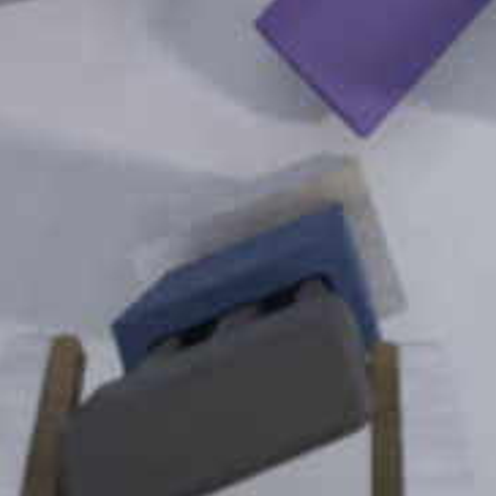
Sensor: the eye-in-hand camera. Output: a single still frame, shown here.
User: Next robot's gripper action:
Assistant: It's lined up and straight, so slide it straight in.
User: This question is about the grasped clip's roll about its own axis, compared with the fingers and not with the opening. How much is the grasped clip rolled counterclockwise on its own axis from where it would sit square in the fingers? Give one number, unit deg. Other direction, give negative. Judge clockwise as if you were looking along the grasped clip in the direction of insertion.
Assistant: 21
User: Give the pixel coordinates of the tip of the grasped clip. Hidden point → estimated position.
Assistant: (249, 335)
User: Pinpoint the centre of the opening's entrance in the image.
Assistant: (246, 336)
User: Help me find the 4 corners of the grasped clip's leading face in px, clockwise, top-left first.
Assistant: (160, 341), (319, 276), (337, 330), (176, 396)
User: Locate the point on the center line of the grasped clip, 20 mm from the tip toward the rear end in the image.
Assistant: (235, 371)
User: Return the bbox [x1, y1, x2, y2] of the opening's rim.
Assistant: [144, 269, 347, 407]
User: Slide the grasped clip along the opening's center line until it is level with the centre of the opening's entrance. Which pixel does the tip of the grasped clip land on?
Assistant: (249, 335)
